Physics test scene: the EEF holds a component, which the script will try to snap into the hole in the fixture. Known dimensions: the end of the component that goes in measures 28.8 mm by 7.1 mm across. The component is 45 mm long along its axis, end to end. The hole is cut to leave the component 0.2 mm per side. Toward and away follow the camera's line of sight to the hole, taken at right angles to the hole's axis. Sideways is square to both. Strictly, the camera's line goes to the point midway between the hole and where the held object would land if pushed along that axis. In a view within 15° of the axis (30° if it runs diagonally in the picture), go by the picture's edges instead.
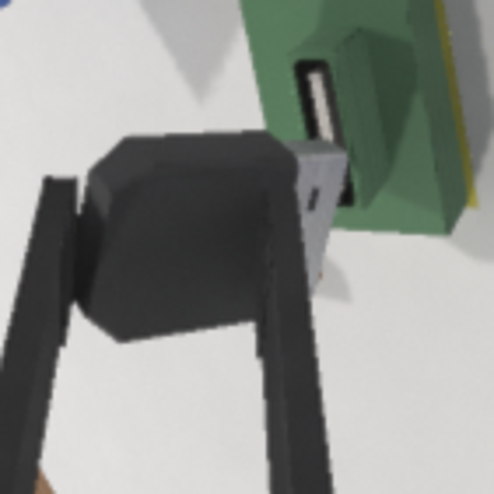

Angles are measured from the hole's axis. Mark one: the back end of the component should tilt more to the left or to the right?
right

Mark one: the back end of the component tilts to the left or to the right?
left

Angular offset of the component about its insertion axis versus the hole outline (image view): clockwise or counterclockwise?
clockwise

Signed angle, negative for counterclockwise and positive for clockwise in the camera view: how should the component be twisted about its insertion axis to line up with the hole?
-19°

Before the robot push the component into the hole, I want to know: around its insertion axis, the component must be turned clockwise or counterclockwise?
Counterclockwise

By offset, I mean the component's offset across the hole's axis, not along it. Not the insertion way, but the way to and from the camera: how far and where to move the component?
7.3 mm closer to the camera

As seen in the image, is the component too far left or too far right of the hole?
Too far right
